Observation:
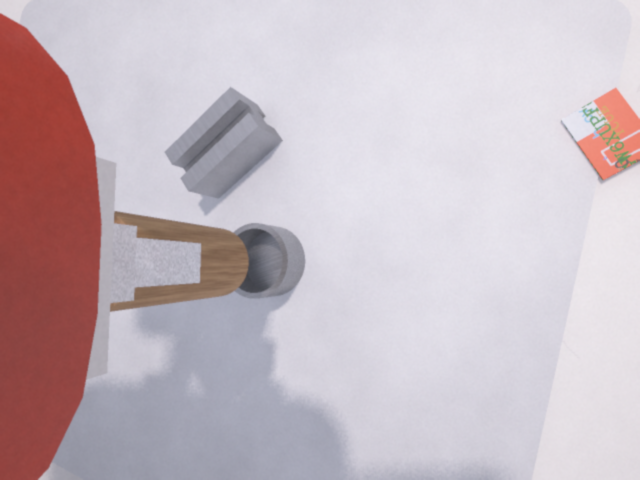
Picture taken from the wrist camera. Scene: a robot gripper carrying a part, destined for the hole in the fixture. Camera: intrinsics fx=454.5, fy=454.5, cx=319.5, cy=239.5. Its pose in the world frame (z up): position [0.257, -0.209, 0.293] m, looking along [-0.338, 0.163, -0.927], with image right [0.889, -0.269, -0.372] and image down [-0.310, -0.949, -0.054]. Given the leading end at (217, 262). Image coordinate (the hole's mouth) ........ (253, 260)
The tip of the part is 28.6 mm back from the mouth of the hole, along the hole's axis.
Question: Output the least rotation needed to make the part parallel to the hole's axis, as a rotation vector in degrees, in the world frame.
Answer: [-2, -6, 0]
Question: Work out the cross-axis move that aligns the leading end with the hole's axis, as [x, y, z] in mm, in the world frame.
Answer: [2.7, 0.3, 0.0]
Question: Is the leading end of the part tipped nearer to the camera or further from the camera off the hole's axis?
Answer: further
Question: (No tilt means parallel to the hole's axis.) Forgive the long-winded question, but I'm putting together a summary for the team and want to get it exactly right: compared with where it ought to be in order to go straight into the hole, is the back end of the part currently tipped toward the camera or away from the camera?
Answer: Toward
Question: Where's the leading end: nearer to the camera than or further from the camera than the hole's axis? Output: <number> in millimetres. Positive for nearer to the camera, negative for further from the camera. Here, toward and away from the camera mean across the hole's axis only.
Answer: -2.5
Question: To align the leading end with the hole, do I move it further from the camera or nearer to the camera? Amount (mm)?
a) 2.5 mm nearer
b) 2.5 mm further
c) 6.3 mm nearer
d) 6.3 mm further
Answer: a
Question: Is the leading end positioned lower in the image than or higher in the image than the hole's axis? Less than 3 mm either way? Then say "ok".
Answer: ok
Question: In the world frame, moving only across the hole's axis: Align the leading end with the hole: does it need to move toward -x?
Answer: no
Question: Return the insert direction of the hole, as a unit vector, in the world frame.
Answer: [0.00, 0.00, -1.00]
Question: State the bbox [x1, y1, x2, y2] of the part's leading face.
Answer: [186, 228, 248, 296]
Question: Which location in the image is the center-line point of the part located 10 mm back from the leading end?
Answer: (205, 262)
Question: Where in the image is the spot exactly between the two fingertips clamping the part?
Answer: (129, 261)
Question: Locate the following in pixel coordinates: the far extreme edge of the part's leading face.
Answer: (186, 261)
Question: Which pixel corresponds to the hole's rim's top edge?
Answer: (254, 228)
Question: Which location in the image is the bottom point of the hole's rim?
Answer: (252, 293)
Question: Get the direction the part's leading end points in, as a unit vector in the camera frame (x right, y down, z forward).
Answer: [0.27, 0.05, 0.96]
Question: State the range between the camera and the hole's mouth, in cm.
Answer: 23.6 cm
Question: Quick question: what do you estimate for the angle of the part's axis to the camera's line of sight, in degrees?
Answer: 28
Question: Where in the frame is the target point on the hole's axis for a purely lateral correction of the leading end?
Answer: (221, 259)
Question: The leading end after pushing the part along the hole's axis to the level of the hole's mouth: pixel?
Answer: (249, 262)
